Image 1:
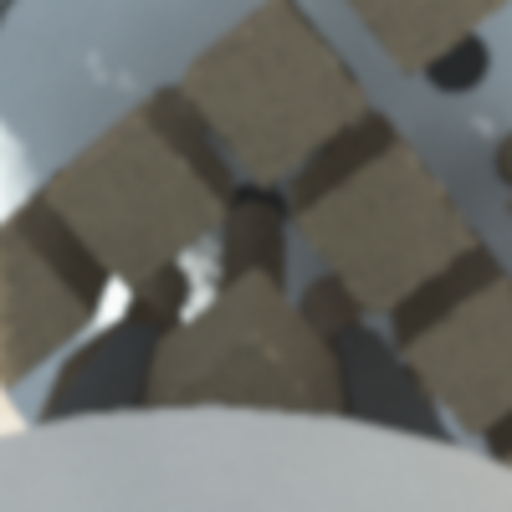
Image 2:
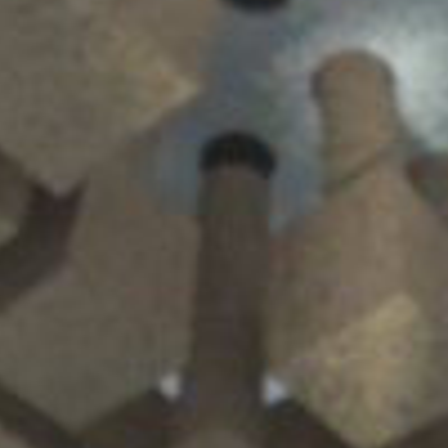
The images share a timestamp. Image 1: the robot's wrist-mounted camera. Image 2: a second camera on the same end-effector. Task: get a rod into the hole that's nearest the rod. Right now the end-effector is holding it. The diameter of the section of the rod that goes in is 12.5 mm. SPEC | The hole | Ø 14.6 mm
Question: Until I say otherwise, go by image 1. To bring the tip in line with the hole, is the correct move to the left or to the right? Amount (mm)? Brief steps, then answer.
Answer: Tip at x=254, y=231, hole at x=254, y=214
Gap along the axis ≈ 9.5 mm
Pushed straight in, it lands at x=255, y=218
Its miss has a component of 0.3 px to the right
Scale that way ≈ 4.76 px/mm
Offset = 0.3 / 4.76 = 0.1 mm
Final answer: left, 0.1 mm
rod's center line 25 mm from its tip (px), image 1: x=252, y=269
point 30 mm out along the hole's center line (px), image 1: x=252, y=257
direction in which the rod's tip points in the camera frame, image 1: [-0.03, -0.35, 0.94]
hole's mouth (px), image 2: x=237, y=164
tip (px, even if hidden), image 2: x=234, y=191
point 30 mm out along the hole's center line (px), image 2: x=229, y=271
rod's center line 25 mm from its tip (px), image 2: x=228, y=286
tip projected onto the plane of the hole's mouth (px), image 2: x=237, y=160
